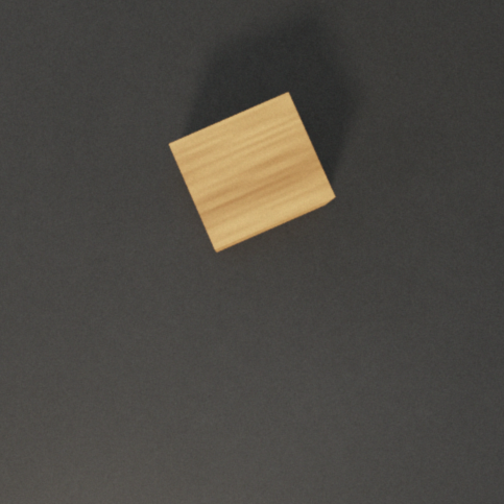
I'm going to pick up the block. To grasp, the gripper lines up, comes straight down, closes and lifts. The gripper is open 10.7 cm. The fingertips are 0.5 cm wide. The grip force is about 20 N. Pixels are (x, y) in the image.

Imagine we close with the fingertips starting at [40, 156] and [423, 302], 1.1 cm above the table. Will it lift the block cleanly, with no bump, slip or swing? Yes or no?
No
